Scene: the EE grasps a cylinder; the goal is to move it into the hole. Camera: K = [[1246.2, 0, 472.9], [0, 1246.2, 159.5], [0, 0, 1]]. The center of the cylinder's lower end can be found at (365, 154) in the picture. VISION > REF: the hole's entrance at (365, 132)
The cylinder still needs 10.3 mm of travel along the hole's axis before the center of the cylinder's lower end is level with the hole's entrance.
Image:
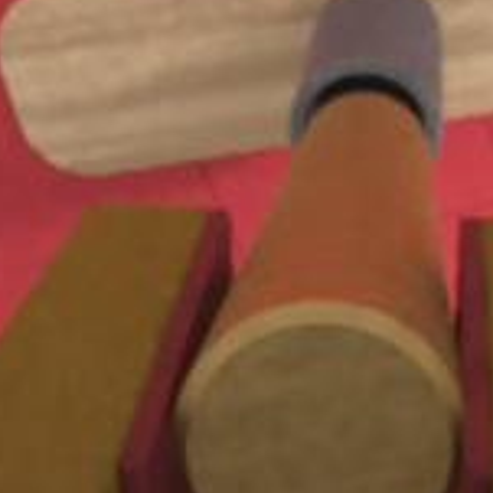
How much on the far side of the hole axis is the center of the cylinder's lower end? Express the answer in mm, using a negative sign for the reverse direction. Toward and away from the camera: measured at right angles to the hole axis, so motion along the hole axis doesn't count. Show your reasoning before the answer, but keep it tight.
Tip at (365, 154), hole at (365, 132)
Gap along the axis ≈ 10.3 mm
Pushed straight in, it lands at (369, 123)
Its miss has a component of 9.6 px nearer to the camera
Scale that way ≈ 6.57 px/mm
Offset = 9.6 / 6.57 = 1.5 mm
Answer: -1.5

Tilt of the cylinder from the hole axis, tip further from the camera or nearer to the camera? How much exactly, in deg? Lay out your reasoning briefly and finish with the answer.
If it were straight, the cylinder would be seen about 25° from end-on
It's seen about 10° from end-on
Its tail end leans 25 - 10 = 15° nearer to the camera, so its tip points further from the camera
Answer: further, 15 deg
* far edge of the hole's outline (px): (357, 188)
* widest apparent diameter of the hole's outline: 128 px
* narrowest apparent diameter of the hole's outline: 116 px
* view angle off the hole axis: 24 deg
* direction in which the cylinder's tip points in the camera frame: [-0.06, -0.17, 0.98]
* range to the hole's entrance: 17.5 cm
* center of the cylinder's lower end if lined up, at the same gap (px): (360, 163)
